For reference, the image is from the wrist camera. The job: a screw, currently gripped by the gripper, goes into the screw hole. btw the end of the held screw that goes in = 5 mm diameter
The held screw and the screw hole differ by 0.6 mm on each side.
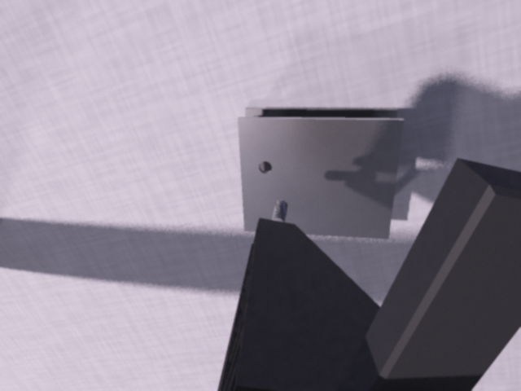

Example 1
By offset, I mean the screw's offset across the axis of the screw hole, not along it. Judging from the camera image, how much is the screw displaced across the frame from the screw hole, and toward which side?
11.5 mm toward the right
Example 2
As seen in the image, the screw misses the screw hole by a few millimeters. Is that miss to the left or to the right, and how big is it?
To the right, 11.5 mm
